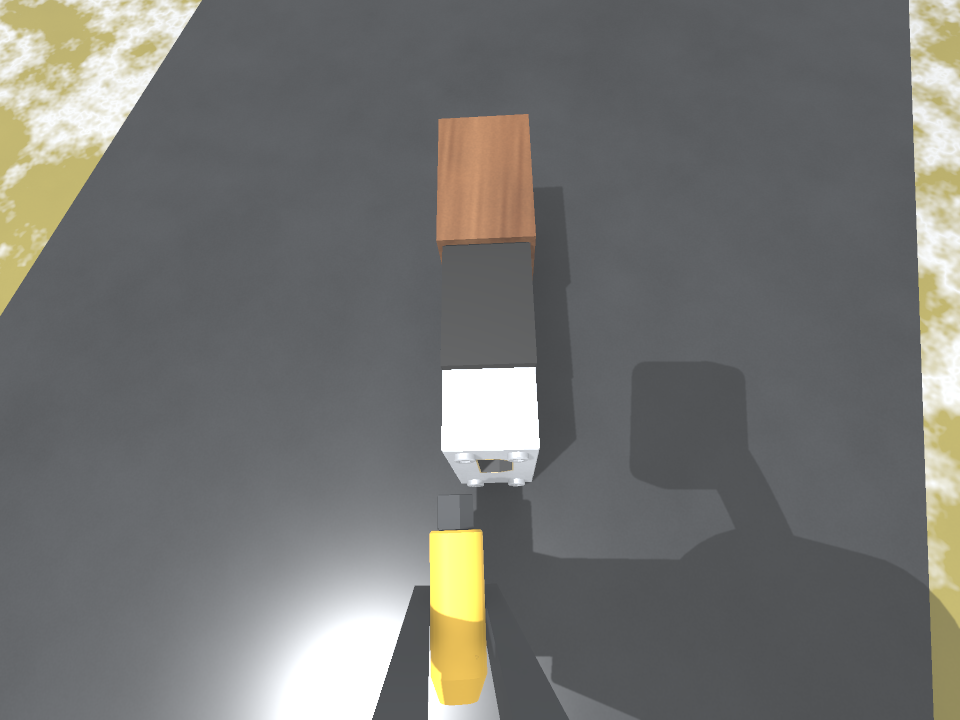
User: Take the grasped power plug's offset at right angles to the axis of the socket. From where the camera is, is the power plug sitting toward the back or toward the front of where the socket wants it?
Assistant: front

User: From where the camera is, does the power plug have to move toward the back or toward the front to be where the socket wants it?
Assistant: back

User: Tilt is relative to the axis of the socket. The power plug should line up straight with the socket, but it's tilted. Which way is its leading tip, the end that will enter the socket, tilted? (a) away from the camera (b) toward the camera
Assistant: b

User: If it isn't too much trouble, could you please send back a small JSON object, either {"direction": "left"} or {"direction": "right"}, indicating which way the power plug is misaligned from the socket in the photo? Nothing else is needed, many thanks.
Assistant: {"direction": "left"}
